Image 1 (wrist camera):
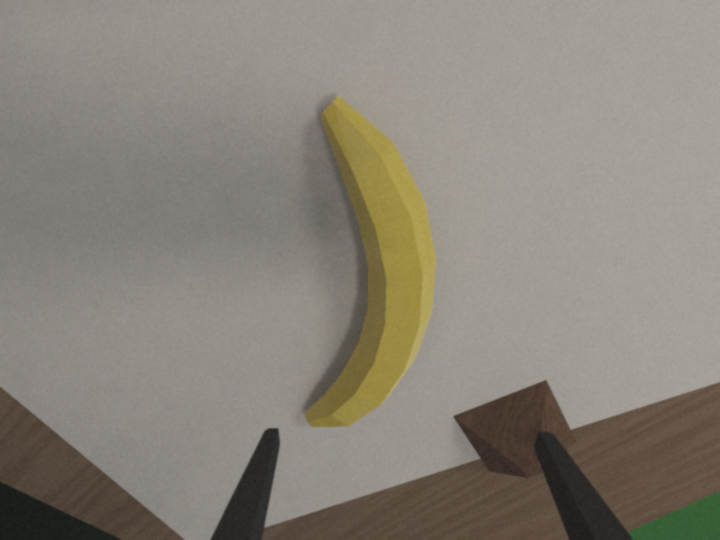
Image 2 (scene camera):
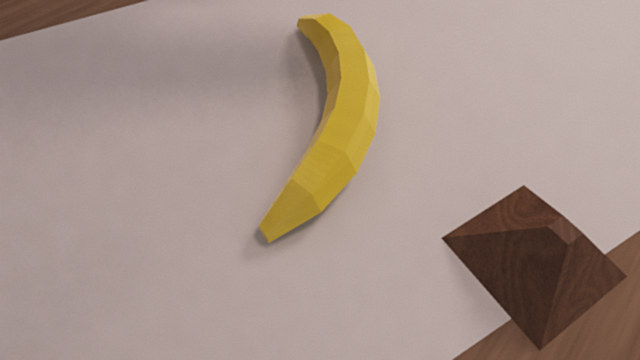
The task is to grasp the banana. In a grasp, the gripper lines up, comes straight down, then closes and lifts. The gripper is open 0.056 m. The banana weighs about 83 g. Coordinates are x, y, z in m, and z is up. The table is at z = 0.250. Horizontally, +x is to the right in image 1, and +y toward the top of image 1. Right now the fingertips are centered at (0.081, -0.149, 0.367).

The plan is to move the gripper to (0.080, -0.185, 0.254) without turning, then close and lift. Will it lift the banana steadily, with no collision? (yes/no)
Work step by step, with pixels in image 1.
Open fingertips: (326, 302) and (437, 304)
Their height above the table: 0.004 m
Way in: clear.
The fingers overlap it by 0.023 m from their tips.
Width at the pads: 0.032 m
Once gripped, the pads press on it about 5° from head-on.
Weight: about 83 g
Center of mass: (380, 306), 0.014 m horizontally from the middle of where it's gripped
The pads can hold that.
Answer: yes

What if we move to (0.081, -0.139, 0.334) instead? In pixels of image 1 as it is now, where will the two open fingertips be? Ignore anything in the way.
(297, 313) and (499, 315)
